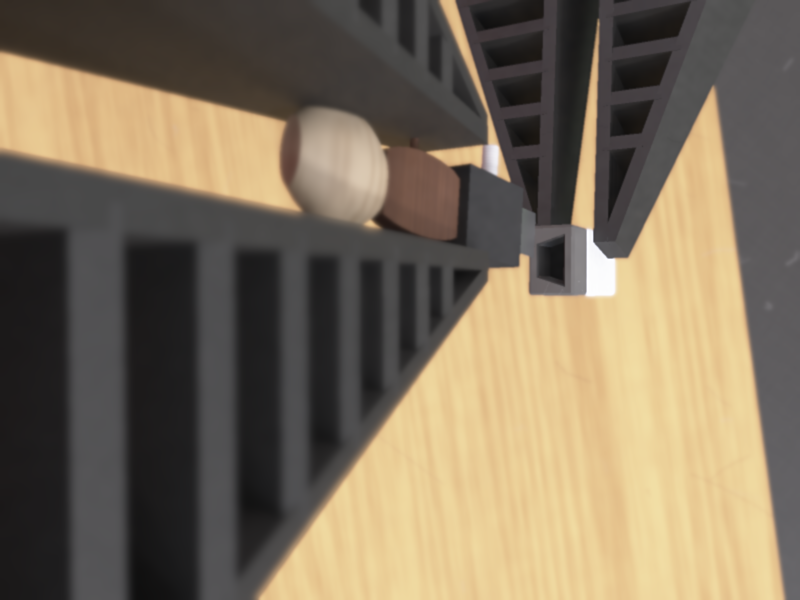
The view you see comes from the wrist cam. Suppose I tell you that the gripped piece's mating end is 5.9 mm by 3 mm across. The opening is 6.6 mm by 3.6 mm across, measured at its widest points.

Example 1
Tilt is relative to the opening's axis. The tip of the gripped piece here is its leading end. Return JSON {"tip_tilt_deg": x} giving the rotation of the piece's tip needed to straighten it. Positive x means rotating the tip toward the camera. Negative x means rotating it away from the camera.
{"tip_tilt_deg": -8.6}

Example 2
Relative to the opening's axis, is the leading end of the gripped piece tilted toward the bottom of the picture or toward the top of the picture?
down

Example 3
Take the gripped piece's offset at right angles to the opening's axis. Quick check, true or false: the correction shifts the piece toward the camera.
True

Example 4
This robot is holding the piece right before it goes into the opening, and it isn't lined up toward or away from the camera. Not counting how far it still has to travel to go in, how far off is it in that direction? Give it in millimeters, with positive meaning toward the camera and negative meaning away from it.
-2.1 mm

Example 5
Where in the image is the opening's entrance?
(550, 260)

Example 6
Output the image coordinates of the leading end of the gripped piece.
(524, 236)

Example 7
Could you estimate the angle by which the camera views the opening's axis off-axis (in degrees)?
18.3

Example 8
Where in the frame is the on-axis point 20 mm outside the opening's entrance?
(493, 254)

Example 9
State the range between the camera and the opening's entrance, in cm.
9.7 cm

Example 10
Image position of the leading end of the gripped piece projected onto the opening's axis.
(536, 258)

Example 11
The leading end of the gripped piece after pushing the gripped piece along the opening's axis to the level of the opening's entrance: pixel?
(539, 239)
